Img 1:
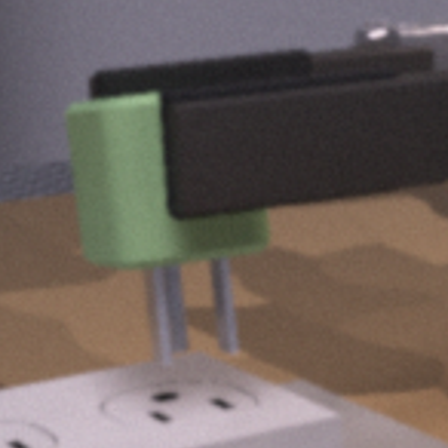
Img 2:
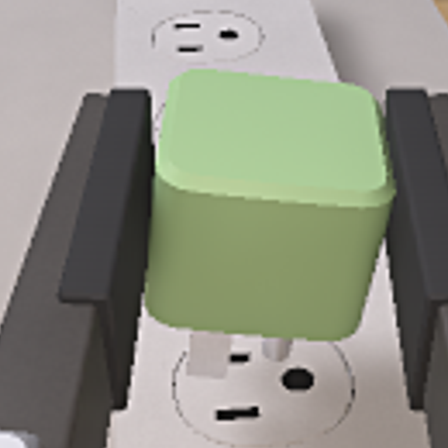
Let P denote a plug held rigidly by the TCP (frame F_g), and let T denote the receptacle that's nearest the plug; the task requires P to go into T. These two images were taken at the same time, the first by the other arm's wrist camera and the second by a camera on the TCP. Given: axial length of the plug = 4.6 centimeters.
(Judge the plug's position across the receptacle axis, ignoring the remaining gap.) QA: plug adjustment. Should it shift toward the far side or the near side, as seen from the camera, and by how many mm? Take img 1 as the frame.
Far side, 3.4 mm
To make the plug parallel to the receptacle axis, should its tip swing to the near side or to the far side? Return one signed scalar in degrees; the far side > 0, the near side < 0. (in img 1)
7
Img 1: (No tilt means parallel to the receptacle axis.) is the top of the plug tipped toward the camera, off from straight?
no
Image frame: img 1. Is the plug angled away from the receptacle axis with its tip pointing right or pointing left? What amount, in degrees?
3° right
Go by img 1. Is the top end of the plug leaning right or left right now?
Left
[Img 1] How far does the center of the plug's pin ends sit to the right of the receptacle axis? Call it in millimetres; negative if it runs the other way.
2.2
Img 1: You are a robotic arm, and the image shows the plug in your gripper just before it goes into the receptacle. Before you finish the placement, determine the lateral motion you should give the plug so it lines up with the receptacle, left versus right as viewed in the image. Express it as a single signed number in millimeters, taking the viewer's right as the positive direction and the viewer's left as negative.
-2.2 mm
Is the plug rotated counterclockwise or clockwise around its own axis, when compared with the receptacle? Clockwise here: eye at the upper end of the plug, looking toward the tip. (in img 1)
clockwise
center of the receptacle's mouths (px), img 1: (178, 404)
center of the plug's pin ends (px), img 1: (187, 355)
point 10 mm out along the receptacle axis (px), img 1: (175, 352)
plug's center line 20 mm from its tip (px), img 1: (174, 244)
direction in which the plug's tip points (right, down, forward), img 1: [0.11, 0.95, 0.28]
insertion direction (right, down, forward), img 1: [0.07, 0.92, 0.40]
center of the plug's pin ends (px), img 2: (239, 349)
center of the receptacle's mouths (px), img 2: (263, 383)
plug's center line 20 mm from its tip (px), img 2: (254, 264)
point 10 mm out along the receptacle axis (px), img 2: (263, 346)
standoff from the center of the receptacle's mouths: 10.2 mm
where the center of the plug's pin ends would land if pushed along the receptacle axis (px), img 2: (240, 387)
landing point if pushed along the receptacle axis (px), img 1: (190, 408)
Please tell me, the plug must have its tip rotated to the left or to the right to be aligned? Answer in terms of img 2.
To the right.
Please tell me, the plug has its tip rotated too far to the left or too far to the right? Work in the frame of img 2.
Too far to the left.
